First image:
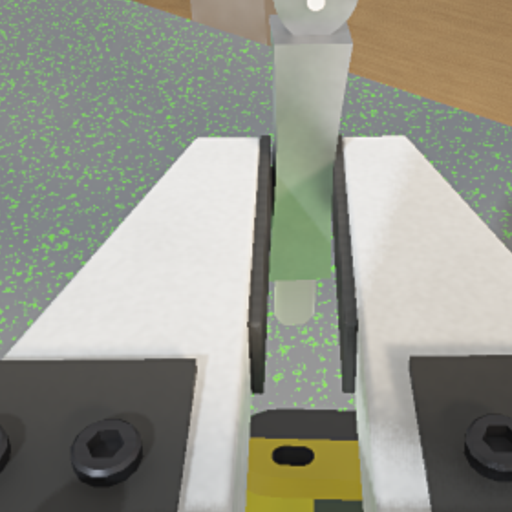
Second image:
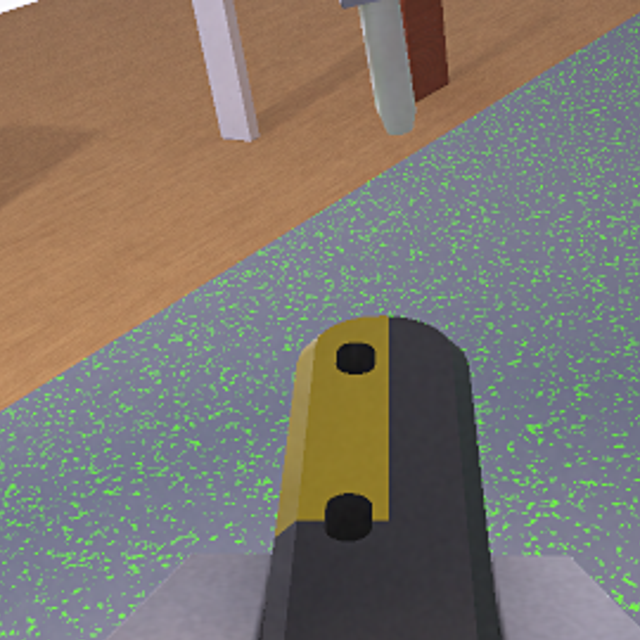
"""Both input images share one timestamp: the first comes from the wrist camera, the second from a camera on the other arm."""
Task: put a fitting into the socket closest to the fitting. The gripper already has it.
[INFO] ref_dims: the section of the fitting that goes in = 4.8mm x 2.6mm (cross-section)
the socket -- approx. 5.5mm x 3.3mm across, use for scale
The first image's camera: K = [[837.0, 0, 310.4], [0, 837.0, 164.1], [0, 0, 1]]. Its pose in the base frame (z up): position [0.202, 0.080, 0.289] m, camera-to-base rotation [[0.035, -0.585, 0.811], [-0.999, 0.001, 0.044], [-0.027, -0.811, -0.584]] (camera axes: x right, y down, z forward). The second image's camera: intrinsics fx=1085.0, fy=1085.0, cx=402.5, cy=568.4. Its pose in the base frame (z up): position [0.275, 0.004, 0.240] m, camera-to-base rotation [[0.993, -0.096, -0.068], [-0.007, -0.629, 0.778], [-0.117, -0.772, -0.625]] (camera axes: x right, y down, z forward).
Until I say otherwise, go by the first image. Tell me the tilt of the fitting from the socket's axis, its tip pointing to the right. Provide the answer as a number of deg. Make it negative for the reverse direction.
-3
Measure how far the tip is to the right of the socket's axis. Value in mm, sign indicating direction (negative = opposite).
+0.3
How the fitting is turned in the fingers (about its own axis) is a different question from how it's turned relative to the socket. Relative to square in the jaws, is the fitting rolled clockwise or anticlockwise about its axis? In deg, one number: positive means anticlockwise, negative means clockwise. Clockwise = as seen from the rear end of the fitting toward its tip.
+5
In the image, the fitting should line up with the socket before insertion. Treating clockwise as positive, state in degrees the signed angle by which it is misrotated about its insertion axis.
-8°
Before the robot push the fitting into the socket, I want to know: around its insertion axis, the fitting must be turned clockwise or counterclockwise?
Clockwise
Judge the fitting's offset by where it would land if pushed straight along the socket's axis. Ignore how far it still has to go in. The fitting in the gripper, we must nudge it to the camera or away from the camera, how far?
To the camera, 3.3 mm.
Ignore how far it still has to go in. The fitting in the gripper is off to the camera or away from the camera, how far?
Away from the camera, 3.3 mm.
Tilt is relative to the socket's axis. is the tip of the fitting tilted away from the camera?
yes
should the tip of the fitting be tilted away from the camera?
no
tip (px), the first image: [293, 318]
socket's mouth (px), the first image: [293, 455]
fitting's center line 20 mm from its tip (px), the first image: [301, 191]
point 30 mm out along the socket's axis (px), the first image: [290, 259]
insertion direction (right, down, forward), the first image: [0.00, 0.88, 0.47]
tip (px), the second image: [398, 125]
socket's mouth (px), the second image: [355, 358]
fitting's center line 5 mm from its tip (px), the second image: [386, 54]
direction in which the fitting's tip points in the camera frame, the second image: [0.16, 0.71, 0.68]
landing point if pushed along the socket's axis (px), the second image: [394, 358]
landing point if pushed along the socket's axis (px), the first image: [294, 436]
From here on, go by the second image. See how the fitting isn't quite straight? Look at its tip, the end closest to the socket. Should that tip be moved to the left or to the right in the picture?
Left
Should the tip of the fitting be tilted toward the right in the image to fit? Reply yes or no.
no
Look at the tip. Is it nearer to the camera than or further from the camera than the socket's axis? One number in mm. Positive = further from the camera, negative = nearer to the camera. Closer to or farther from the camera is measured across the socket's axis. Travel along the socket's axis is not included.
-0.1
